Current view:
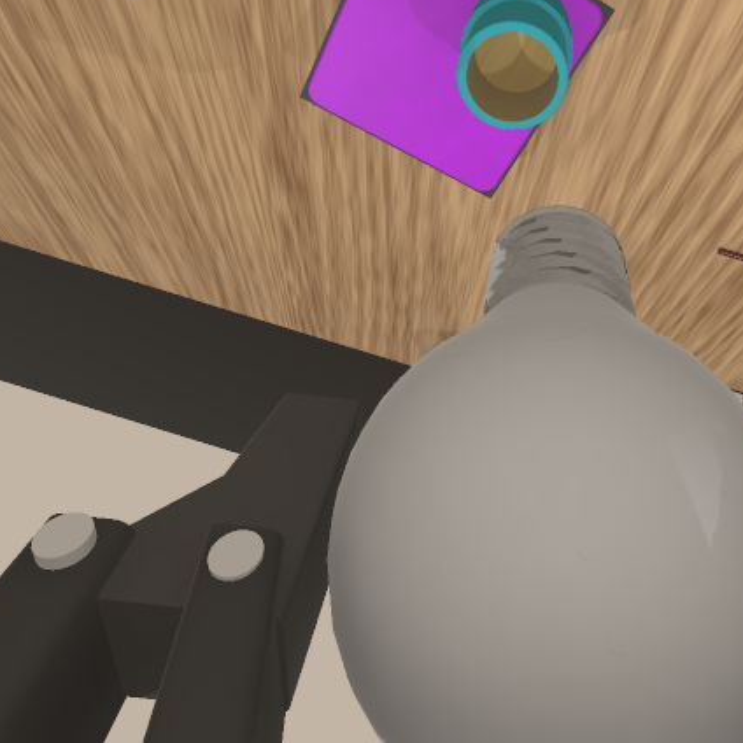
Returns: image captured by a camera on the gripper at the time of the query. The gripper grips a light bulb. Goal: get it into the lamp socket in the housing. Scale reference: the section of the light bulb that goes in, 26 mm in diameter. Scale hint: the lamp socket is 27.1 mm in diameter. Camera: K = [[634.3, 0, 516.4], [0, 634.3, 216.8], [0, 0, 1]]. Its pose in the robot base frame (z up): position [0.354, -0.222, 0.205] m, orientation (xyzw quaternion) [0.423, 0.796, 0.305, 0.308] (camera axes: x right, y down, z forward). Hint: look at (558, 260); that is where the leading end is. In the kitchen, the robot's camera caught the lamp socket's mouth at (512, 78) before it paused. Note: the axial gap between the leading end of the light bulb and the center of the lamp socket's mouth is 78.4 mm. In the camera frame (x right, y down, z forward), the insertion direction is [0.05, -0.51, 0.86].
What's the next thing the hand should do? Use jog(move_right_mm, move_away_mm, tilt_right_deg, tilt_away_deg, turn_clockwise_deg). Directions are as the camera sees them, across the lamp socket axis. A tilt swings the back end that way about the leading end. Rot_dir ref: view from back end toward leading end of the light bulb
jog(-13.4, -9.2, 0, 1, 0)

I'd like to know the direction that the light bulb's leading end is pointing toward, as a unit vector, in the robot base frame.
[0.39, 0.02, -0.92]

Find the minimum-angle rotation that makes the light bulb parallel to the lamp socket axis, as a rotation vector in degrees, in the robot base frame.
[-1, 1, 0]

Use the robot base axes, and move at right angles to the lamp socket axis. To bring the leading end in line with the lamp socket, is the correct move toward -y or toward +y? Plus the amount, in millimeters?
16 mm -y

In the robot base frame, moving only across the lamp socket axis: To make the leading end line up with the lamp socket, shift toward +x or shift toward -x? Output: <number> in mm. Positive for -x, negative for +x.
2
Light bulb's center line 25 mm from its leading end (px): (558, 347)
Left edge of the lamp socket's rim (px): (466, 75)
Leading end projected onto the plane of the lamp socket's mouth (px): (555, 111)
